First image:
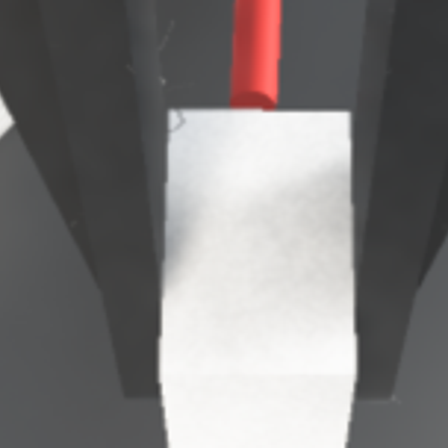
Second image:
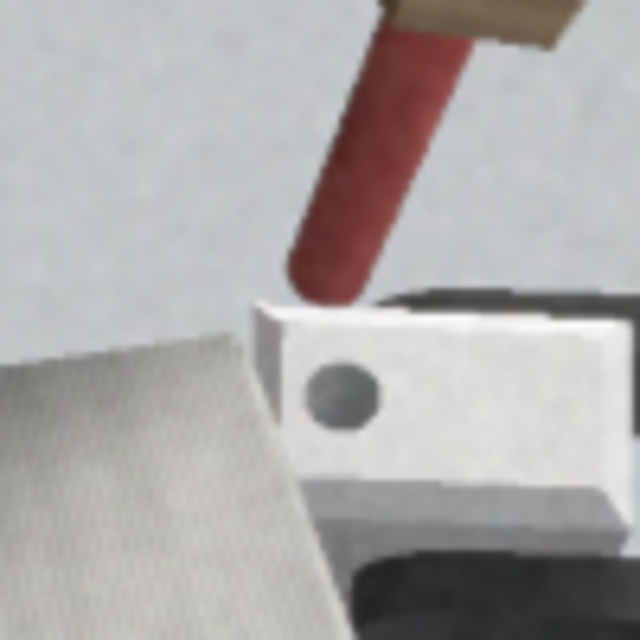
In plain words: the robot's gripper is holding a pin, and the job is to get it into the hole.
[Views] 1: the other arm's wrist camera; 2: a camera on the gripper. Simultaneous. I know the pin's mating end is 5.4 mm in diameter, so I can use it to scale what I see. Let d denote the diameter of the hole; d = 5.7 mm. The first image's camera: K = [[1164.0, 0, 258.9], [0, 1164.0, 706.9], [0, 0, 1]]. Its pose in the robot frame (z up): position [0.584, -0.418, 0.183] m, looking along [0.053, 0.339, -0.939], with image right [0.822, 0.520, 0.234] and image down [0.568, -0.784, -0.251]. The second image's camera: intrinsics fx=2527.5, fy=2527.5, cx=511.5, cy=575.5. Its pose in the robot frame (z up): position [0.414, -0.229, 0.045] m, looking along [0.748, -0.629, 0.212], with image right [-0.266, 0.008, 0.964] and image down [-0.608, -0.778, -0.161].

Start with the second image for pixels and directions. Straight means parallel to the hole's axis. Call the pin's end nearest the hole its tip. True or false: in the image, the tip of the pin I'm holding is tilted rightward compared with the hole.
False
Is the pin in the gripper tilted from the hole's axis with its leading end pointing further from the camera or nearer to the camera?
nearer
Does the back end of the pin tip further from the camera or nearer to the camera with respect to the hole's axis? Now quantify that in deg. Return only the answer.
further, 2°
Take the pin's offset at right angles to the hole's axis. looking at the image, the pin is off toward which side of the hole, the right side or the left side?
the left side
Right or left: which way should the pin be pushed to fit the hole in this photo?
It should be pushed to the right.
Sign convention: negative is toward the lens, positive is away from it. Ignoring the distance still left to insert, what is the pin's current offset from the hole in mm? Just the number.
-1.1
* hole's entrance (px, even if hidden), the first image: x=260, y=247
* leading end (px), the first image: x=253, y=106
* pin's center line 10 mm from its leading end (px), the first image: x=256, y=30
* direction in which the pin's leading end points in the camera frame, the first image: [-0.04, 0.99, -0.15]
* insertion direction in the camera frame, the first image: [-0.01, 0.95, -0.31]
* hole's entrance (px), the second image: x=342, y=396
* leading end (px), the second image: x=326, y=272
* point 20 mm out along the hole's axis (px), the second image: x=352, y=271
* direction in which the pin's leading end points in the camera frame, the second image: [-0.26, 0.36, 0.90]
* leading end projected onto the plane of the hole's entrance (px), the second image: x=318, y=408
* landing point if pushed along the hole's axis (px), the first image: x=251, y=258
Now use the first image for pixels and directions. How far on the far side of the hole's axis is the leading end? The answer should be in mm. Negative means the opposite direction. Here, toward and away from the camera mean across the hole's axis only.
+1.7
